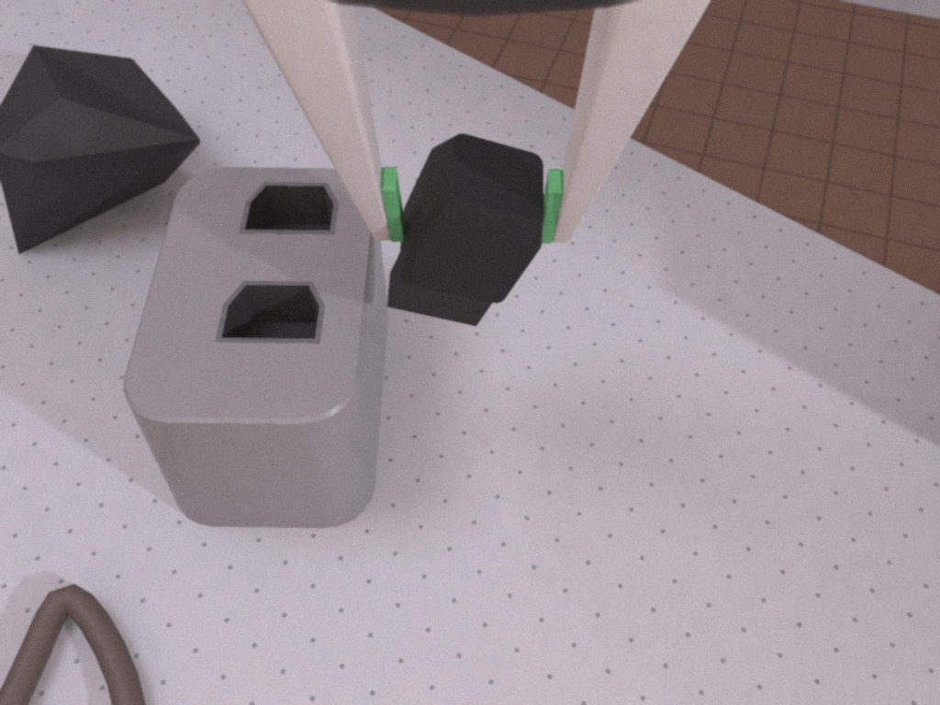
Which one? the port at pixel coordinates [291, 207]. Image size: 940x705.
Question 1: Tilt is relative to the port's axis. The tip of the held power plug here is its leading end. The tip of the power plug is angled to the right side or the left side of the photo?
It is angled to the left side.
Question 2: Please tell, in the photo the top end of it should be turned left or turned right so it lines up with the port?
left
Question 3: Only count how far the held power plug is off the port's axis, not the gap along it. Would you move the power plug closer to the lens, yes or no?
No
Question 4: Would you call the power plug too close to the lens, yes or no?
Yes
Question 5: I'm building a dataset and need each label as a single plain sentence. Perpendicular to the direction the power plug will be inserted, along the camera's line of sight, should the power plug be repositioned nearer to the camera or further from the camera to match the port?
It should be repositioned further from the camera.
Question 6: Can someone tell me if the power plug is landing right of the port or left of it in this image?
It's landing right of it.
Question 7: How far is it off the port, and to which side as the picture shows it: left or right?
26.8 mm to the right
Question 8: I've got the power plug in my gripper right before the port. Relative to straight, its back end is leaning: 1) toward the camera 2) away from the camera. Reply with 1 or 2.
1
